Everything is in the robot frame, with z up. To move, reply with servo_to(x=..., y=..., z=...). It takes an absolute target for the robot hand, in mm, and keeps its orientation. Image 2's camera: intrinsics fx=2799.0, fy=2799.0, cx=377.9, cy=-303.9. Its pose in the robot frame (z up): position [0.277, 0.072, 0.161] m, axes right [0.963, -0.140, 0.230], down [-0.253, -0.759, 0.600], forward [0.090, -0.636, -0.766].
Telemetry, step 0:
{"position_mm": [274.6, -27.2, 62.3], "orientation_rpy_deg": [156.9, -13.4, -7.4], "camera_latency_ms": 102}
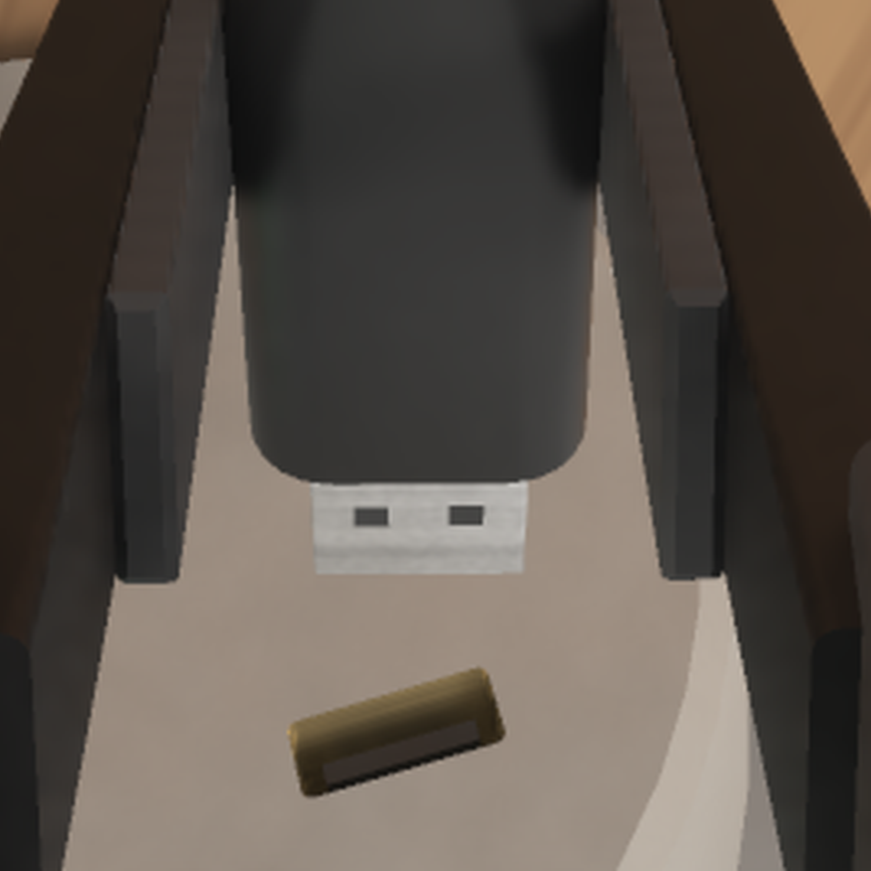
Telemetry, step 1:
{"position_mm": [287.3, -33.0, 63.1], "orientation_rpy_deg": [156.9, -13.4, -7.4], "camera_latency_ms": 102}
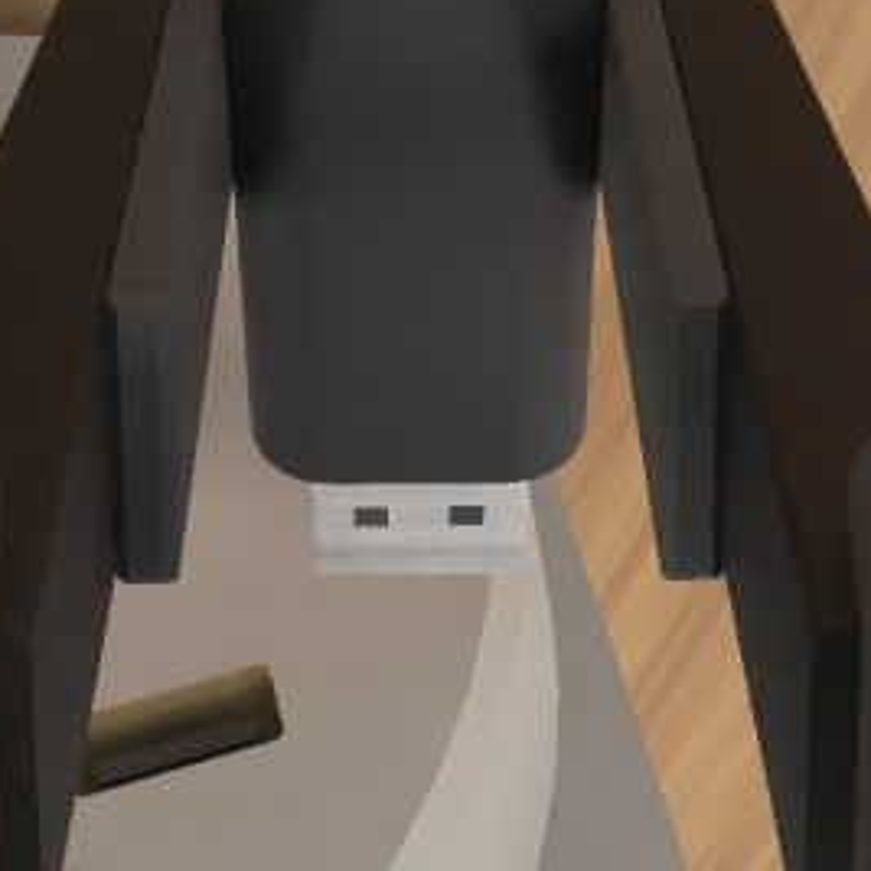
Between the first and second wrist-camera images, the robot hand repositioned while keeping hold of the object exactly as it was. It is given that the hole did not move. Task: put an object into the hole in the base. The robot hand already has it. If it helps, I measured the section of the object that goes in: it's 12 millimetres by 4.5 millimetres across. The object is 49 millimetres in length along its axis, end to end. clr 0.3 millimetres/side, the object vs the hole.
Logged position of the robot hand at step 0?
[274.6, -27.2, 62.3]

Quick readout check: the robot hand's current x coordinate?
287.3 mm
